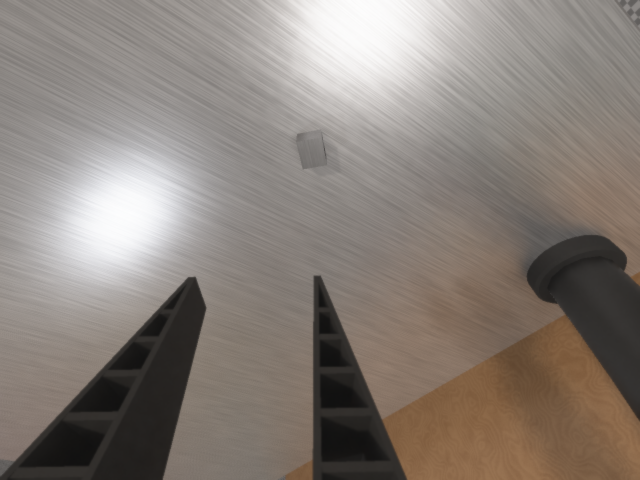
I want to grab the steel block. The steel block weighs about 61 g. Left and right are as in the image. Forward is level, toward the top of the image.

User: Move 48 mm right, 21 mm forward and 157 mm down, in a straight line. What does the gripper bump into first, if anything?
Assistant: Nothing
